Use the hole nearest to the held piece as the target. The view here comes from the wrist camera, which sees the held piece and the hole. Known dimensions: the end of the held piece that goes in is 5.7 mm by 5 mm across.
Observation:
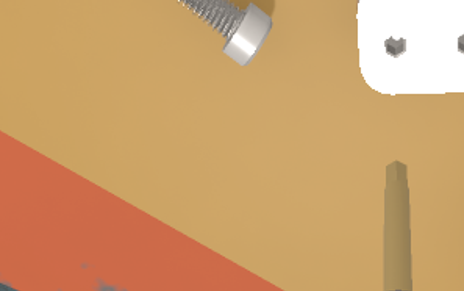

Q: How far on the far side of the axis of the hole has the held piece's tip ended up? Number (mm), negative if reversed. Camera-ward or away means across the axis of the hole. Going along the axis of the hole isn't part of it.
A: 0.0
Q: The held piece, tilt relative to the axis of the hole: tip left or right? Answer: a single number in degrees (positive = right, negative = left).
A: 0
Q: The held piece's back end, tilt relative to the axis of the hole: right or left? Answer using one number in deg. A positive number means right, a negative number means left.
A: 0
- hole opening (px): (395, 46)
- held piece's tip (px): (396, 170)
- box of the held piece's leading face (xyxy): [386, 160, 407, 181]
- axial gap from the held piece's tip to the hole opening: 79.0 mm
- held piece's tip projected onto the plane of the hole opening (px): (395, 46)
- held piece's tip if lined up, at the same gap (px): (396, 170)
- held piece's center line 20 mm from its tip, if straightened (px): (397, 214)
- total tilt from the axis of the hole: 0°
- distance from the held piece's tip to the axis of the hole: 0.0 mm
